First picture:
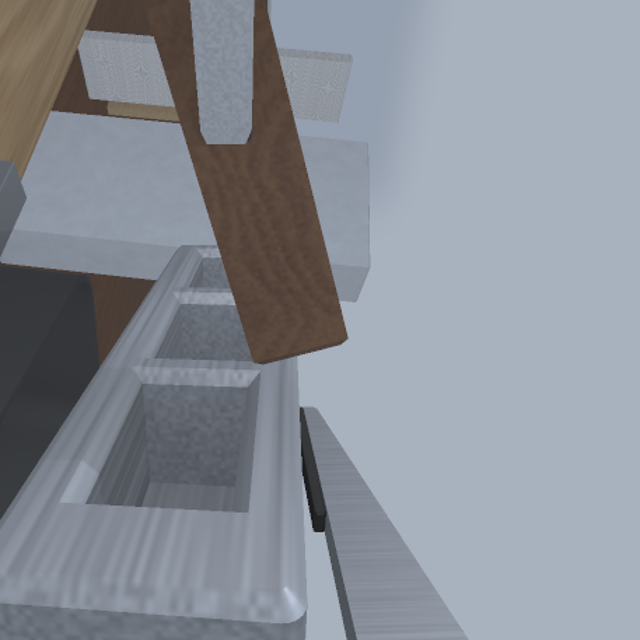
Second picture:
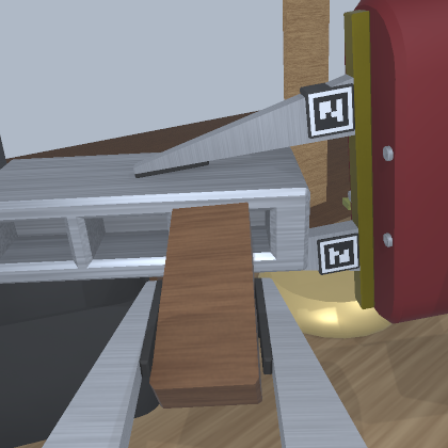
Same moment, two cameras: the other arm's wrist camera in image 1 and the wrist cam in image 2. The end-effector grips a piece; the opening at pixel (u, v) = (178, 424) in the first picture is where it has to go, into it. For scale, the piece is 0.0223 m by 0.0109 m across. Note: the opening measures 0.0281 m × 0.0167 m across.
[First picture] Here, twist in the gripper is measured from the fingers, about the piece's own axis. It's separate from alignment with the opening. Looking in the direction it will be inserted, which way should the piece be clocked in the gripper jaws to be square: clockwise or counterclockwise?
Clockwise

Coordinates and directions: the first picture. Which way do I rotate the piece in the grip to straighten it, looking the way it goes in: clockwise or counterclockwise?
clockwise

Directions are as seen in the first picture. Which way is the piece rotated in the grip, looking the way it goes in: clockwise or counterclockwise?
counterclockwise

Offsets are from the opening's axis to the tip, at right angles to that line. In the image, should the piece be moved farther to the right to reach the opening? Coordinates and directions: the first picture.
No

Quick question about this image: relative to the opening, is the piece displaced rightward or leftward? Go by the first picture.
It's displaced rightward.

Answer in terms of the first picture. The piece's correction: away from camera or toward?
Toward the camera.

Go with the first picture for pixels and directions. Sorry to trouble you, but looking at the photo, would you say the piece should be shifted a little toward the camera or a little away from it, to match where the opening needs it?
toward

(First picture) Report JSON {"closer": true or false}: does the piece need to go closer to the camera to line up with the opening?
{"closer": true}

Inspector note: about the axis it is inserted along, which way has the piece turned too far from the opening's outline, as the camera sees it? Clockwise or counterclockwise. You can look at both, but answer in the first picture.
counterclockwise

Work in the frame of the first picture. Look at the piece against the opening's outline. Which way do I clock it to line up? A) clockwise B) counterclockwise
A

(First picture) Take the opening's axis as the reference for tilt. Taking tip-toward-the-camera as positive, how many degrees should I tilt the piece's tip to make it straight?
-3 degrees

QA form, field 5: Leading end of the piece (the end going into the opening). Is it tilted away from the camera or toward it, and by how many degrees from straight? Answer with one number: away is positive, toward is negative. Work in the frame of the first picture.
-3°

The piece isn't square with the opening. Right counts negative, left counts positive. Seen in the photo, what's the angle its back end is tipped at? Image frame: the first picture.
16°

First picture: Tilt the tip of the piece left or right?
Left
